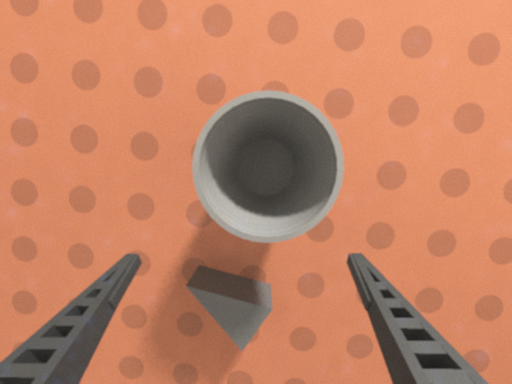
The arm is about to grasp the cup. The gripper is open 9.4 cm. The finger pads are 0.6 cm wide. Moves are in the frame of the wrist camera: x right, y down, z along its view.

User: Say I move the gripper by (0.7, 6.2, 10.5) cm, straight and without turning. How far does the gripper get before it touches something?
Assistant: About 9.2 cm

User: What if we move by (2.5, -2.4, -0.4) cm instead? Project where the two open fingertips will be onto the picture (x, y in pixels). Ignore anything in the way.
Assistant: (191, 206) and (407, 204)
